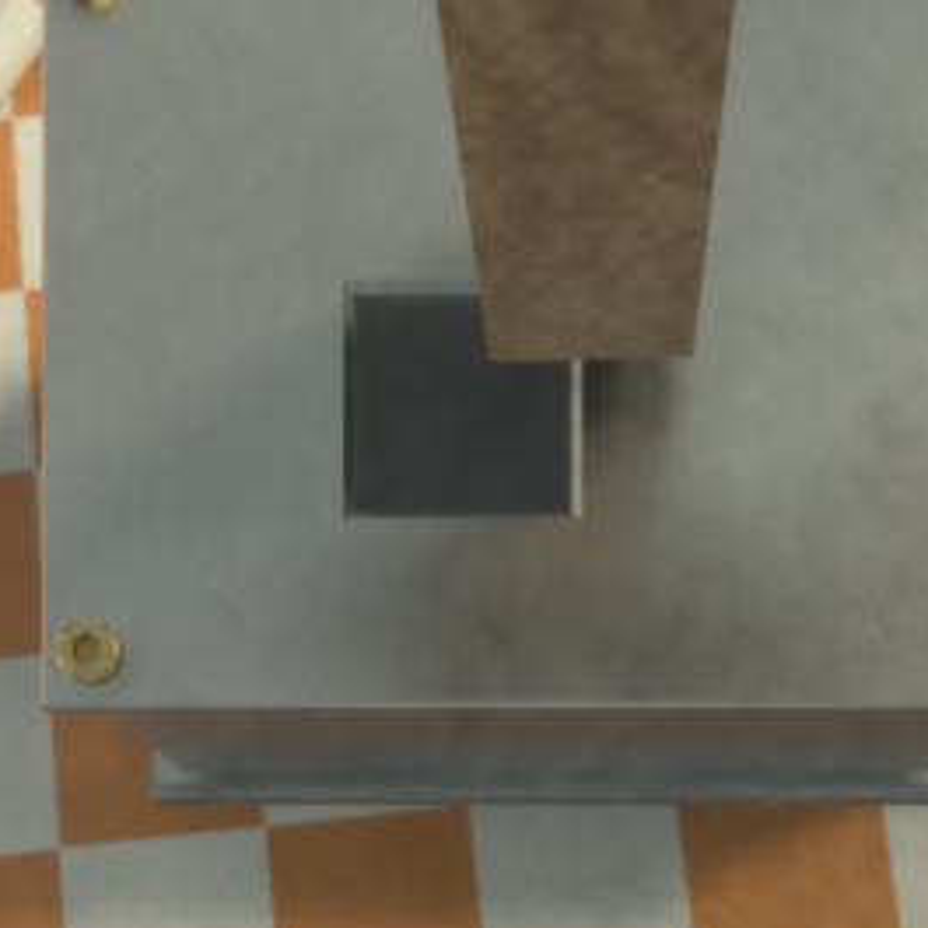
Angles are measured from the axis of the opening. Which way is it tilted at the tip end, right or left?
right
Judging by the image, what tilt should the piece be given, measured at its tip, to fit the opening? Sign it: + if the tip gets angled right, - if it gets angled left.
-2°
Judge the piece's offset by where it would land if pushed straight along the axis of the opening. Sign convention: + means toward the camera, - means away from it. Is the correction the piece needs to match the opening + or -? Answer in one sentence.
The correction is +.
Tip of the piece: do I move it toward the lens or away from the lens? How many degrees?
Away from the lens, 3°
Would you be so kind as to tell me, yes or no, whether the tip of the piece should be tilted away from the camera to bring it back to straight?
Yes
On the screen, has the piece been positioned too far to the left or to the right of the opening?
It has been positioned too far to the right.
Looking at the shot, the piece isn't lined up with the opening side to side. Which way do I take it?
Left
